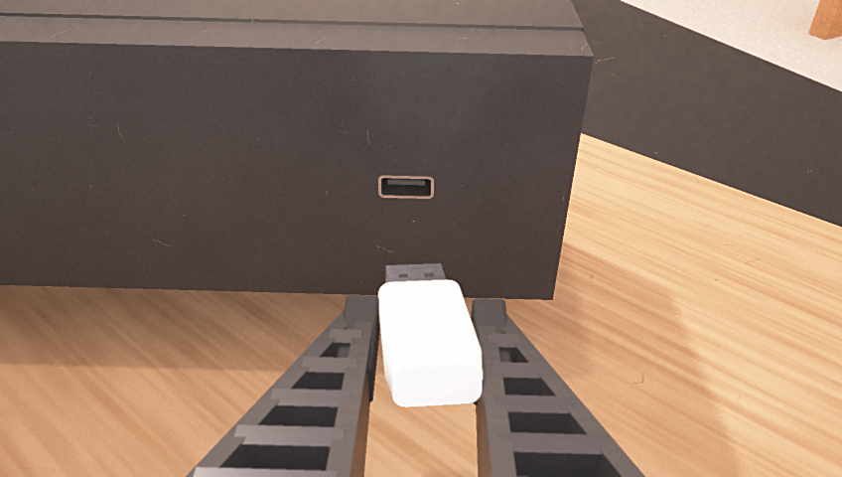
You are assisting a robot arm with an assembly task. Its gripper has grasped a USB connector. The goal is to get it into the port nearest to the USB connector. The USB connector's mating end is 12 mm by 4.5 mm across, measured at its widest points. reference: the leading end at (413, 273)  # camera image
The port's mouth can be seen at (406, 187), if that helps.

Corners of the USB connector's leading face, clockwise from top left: (385, 264), (441, 262), (441, 281), (385, 283)
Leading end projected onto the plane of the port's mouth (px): (418, 187)

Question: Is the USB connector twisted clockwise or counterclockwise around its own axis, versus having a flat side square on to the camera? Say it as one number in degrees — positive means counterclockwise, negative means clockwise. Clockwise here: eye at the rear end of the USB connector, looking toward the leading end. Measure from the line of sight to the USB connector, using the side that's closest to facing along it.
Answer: -11
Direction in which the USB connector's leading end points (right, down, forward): [-0.10, -0.38, 0.92]

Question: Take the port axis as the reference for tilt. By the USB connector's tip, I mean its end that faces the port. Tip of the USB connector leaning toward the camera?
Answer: No

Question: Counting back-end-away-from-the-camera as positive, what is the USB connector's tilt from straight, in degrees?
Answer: -14 degrees

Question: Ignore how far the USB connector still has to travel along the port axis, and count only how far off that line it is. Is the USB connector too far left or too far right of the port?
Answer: right
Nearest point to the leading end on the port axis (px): (399, 273)
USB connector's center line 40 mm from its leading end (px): (436, 379)

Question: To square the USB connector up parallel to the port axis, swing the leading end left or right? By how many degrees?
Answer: Right, 6°

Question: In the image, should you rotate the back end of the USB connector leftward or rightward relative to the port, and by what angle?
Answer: Leftward, 6°

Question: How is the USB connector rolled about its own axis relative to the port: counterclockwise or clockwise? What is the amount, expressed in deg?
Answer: 0°
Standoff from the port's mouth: 35 mm

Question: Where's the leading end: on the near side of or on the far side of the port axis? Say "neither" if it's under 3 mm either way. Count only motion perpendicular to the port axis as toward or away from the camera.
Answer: neither
